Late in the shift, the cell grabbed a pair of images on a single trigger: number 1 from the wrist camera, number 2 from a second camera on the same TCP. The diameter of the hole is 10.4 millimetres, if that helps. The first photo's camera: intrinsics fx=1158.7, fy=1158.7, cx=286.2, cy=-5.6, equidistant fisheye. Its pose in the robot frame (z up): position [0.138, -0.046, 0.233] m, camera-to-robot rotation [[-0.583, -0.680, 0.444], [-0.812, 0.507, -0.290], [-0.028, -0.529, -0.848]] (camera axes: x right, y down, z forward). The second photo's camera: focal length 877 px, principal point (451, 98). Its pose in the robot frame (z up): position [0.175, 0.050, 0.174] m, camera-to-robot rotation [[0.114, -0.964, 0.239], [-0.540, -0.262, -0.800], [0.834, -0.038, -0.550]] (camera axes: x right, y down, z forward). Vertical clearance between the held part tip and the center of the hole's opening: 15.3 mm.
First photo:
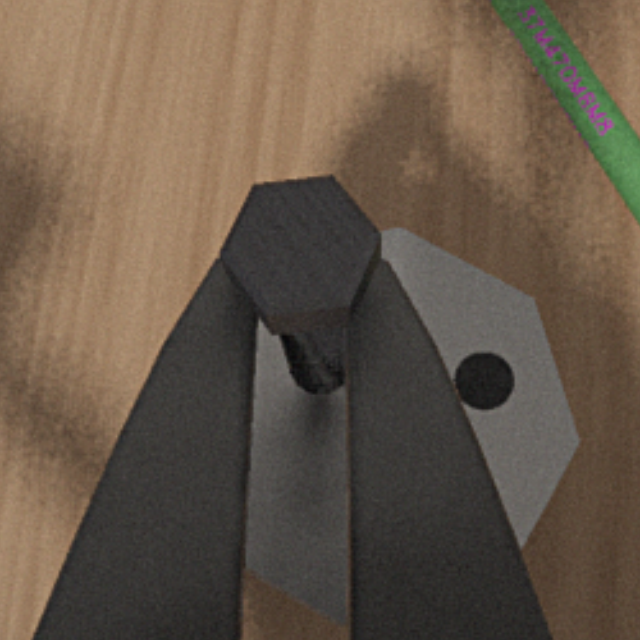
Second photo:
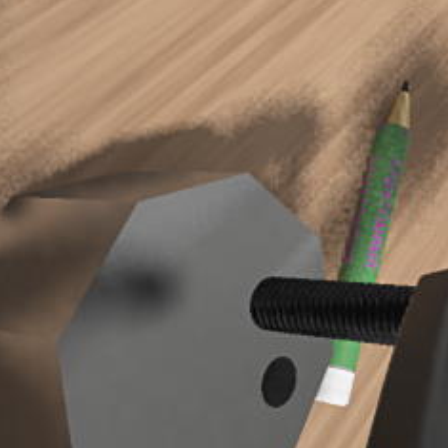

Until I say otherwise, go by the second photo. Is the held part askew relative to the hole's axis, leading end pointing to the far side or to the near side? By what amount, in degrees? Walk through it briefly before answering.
If it were straight, the held part would be seen about 46° from end-on
It's seen about 44° from end-on
Its tail end leans 46 - 44 = 2° to the near side, so its leading end points to the far side
So: 2° to the far side
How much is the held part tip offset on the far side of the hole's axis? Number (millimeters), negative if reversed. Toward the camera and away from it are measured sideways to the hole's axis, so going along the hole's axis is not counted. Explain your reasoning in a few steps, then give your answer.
The second photo: leading end at (268, 303), hole at (279, 381)
The first photo: leading end at (320, 365), hole at (484, 380)
Let g be the gap along the axis, d the offset away from the second photo's camera, and s the offset downward in the second photo
s ≈ -14.2 mm
In the second photo it looks -5.2 mm out along the axis: 0.73 g + 0.68 d + 0.03 s = -5.2
In the first photo it looks -10.7 mm out along the axis: 0.26 g + 0.87 d - 0.42 s = -10.7
Solving: g = 15.7 mm, d = -23.8 mm
So: -23.8
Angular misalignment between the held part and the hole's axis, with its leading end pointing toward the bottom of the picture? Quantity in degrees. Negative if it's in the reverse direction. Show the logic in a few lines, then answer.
Leading end at (268, 303)
30 mm back along its center line: (396, 315)
If it were straight, that would be at (399, 319)
The difference has a component of 3.9 px toward the top of the picture
At about 6.26 px/mm, that's 3.9 / 6.26 = 0.6 mm
Its tail end leans asin(0.6 / 30) = 1° that way, so its leading end points toward the bottom of the picture
So: 1
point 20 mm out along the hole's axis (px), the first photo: (501, 351)
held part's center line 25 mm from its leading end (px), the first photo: (313, 322)
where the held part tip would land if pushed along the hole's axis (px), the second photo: (211, 296)
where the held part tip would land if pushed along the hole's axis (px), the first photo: (320, 386)
